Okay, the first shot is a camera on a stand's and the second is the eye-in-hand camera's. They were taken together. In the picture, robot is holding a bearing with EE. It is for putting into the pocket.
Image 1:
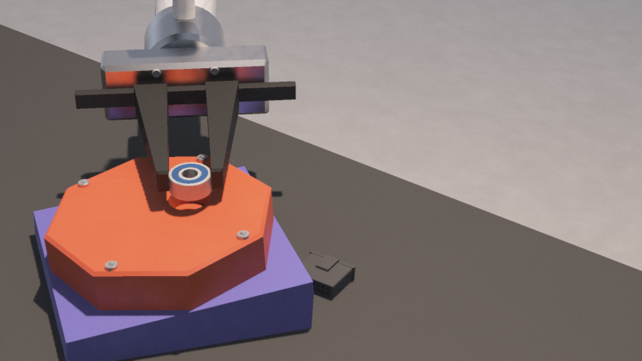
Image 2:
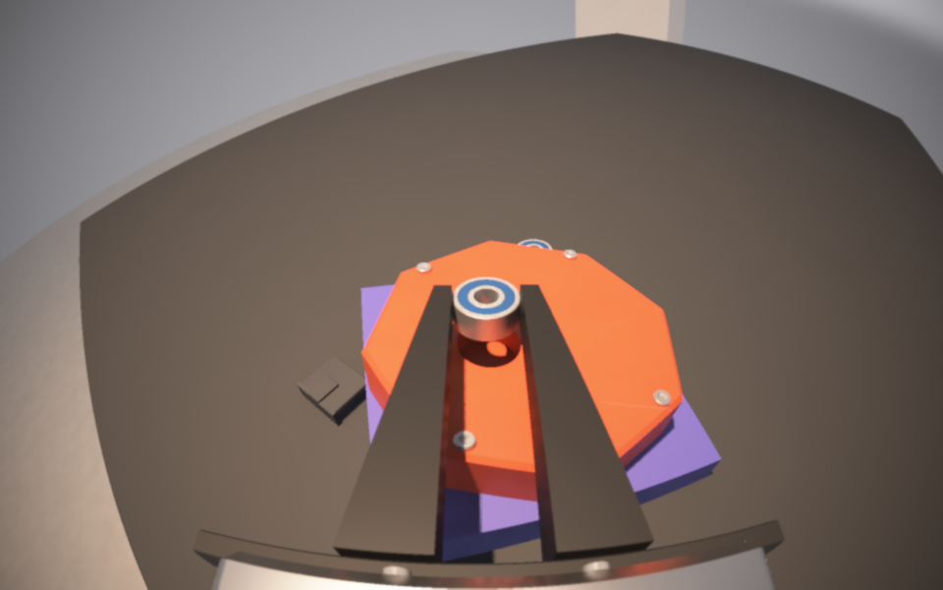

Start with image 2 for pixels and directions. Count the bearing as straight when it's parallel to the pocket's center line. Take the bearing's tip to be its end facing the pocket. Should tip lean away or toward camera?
away

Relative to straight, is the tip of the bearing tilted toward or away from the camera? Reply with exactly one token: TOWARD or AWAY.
TOWARD

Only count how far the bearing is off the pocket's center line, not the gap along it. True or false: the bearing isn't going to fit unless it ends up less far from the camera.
True

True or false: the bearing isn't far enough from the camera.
False

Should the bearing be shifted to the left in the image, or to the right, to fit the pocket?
It should be shifted to the right.

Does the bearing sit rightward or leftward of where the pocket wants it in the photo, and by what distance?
Leftward, 1.8 mm

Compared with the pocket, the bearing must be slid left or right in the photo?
Right

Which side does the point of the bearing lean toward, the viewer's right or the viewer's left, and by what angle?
The viewer's right, 3°

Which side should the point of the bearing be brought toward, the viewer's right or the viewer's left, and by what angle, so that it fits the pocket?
The viewer's left, 3°
